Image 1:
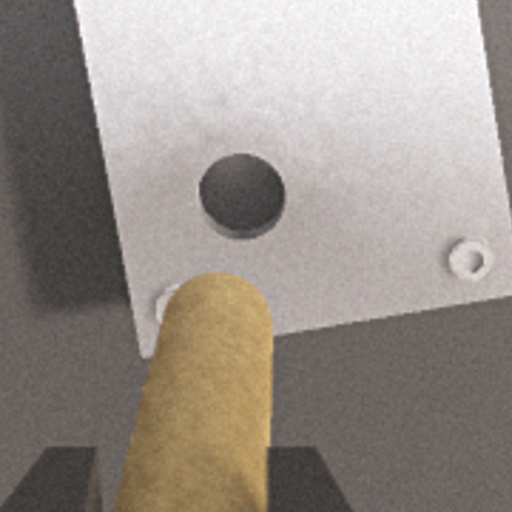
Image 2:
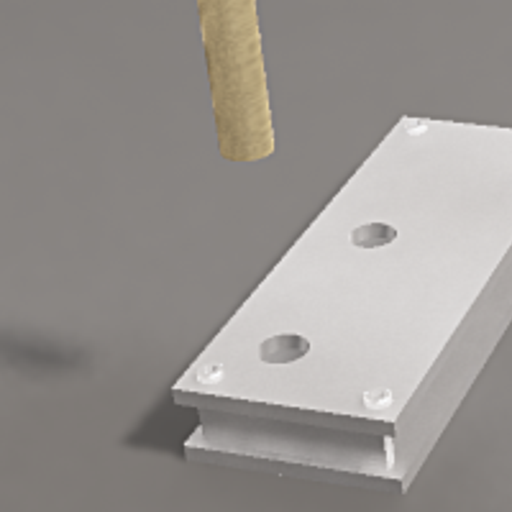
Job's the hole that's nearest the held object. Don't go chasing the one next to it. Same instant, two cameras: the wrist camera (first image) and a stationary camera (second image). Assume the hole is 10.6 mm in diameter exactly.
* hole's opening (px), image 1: (241, 197)
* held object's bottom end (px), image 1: (217, 327)
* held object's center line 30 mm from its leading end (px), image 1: (198, 464)
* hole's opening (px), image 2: (282, 348)
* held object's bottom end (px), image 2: (247, 149)
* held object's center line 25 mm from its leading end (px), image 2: (229, 27)
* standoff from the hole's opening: 45.3 mm
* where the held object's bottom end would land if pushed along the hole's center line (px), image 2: (279, 346)
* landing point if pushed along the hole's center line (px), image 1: (231, 193)
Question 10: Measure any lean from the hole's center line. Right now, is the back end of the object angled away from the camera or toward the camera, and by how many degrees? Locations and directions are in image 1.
Toward the camera, 2 degrees
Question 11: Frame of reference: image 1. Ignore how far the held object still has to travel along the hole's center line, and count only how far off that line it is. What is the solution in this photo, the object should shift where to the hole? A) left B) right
B
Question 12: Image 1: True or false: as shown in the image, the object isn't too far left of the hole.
False
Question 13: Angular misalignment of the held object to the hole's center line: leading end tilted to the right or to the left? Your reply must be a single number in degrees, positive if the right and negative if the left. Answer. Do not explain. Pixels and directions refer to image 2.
-1
